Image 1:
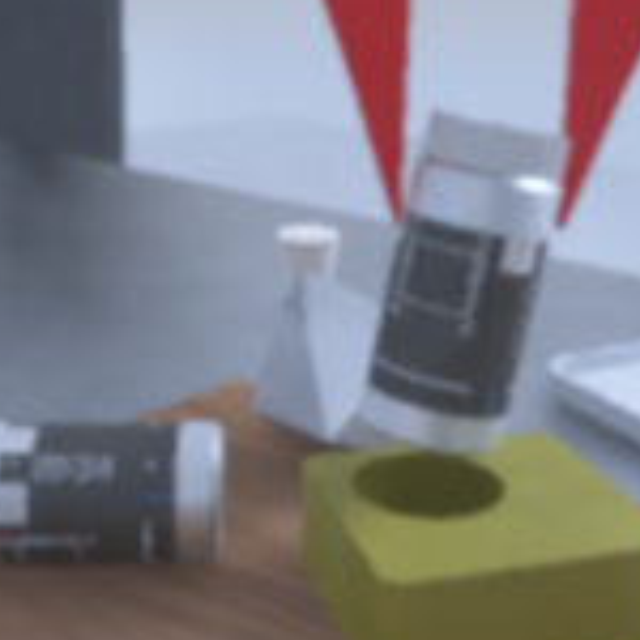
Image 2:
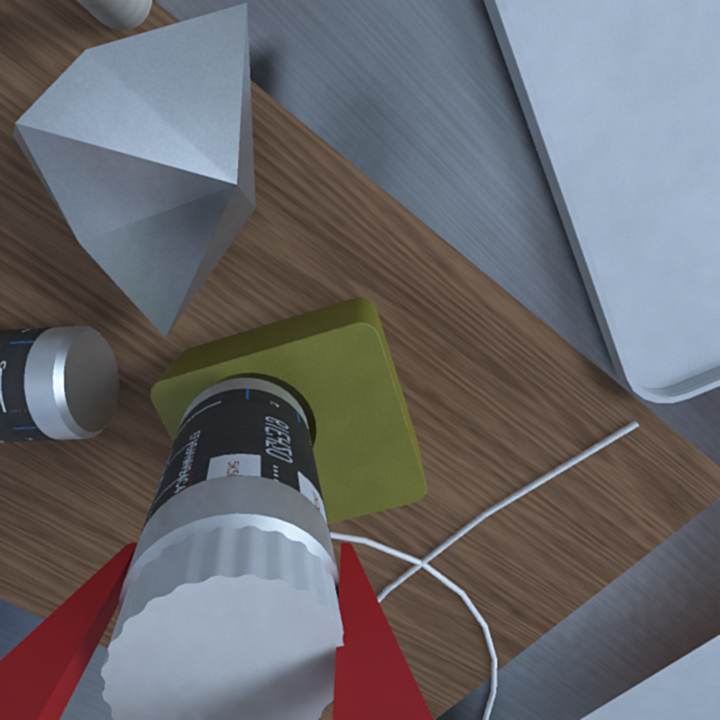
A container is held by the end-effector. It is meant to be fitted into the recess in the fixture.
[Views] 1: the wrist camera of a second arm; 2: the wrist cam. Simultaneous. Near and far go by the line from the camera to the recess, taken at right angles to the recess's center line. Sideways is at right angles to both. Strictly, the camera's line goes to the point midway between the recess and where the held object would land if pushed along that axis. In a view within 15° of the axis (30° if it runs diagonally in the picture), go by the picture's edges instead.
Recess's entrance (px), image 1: x=428, y=483
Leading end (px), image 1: x=427, y=432
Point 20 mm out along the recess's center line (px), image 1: x=431, y=415
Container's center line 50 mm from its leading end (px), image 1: x=468, y=258
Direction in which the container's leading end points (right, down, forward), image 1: [-0.21, 0.97, 0.15]
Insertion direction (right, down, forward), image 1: [-0.03, 0.97, 0.25]
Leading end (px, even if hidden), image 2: x=245, y=434
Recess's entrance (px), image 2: x=255, y=428
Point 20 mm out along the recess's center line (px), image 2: x=243, y=461
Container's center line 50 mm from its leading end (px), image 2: x=239, y=530
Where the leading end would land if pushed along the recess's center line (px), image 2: x=253, y=414
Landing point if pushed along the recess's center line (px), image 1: x=425, y=475

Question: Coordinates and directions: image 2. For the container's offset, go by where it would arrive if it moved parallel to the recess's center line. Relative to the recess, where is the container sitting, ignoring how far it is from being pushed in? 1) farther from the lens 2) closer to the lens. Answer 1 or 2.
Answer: 2

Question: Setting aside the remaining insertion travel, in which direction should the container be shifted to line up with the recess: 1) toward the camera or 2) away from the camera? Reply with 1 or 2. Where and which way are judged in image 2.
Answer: 2

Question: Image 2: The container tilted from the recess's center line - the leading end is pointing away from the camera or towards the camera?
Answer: Away

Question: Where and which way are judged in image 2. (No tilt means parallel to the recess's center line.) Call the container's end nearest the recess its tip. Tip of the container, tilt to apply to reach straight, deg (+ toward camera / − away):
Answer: 9°

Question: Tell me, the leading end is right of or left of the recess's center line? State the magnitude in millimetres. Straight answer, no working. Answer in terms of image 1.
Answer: Left, 0.8 mm

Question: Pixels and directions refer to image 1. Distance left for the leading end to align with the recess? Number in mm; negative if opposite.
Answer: -0.8
